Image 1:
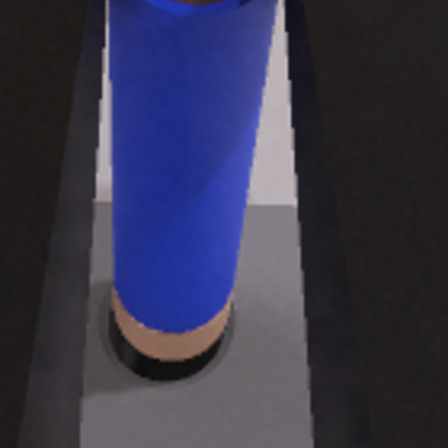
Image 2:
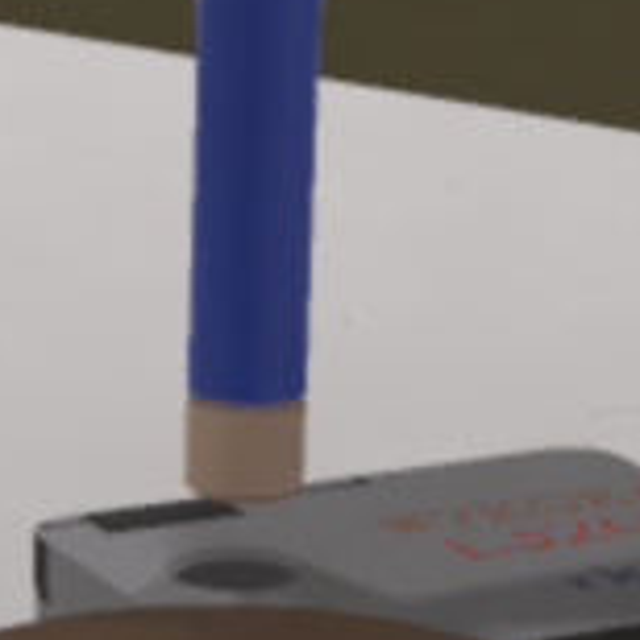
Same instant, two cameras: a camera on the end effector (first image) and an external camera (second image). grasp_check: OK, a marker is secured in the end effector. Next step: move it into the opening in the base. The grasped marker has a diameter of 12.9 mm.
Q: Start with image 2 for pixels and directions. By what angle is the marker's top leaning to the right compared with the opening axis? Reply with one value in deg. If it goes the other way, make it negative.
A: 2
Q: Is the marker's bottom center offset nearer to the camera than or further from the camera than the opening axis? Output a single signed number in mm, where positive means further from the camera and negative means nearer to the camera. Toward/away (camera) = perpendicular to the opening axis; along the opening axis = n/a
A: 1.2
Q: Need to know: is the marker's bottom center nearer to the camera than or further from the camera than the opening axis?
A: further
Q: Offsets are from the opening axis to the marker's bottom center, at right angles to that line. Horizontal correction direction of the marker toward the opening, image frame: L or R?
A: L
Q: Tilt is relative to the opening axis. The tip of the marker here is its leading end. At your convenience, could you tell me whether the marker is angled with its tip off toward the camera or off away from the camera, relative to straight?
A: Toward
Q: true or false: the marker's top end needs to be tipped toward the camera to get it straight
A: true
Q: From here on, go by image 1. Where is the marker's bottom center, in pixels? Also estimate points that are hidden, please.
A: [171, 304]
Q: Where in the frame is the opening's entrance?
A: [166, 320]
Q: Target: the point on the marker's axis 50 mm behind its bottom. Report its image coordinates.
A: [183, 128]
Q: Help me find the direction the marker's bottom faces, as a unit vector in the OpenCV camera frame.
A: [-0.05, 0.54, 0.84]
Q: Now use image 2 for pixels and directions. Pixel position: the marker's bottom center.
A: [243, 491]
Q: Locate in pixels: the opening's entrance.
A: [236, 568]
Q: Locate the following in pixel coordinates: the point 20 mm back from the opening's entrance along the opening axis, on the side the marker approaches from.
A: [235, 390]
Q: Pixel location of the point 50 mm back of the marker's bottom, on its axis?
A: [258, 32]
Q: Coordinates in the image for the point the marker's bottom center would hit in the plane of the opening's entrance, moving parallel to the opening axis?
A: [243, 564]
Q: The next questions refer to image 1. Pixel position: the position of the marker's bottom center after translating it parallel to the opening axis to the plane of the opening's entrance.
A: [172, 331]
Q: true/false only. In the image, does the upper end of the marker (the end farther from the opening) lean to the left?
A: false
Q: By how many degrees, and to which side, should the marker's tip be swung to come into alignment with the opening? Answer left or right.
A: 2 degrees, right
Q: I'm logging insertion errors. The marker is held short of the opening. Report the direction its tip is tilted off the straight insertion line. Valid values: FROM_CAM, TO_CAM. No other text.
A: FROM_CAM
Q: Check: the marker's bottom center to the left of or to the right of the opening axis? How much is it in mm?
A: right, 0.7 mm
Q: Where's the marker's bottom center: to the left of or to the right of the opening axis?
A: right
